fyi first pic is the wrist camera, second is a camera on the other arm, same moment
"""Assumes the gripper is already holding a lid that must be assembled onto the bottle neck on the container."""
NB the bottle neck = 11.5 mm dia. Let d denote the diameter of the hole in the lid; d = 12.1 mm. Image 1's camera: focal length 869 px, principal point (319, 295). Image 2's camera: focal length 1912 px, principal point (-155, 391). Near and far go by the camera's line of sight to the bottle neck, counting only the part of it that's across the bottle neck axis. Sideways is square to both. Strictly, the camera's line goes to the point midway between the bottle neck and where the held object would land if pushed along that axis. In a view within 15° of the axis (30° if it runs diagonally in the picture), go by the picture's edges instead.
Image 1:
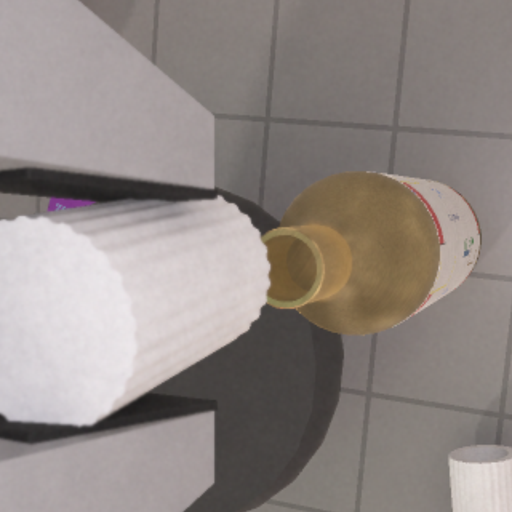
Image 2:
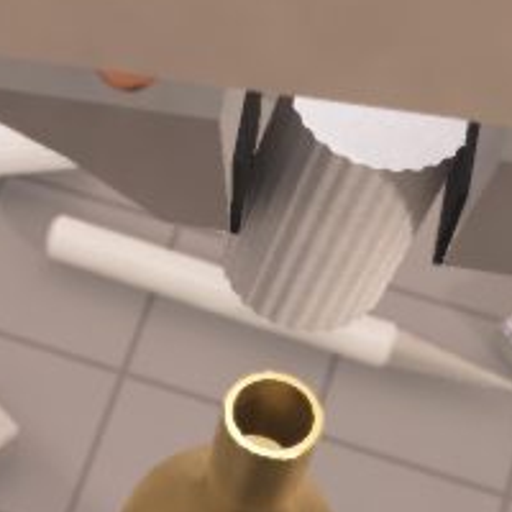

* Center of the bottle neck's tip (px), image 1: (284, 268)
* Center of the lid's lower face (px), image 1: (195, 270)
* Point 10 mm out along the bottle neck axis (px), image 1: (259, 274)
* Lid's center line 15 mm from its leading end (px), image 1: (125, 295)
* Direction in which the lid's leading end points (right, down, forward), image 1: [0.30, -0.18, 0.94]
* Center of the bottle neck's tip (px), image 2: (273, 414)
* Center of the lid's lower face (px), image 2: (302, 261)
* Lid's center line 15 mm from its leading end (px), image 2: (343, 177)
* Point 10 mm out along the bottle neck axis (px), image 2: (287, 371)
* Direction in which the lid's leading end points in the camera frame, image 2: [-0.05, 0.47, 0.88]
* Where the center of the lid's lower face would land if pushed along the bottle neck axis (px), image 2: (256, 404)
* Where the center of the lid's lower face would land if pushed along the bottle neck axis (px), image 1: (289, 254)
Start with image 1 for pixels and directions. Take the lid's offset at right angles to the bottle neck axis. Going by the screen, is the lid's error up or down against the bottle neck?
The error is up on the screen.
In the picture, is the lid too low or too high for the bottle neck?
It's too high in the picture.
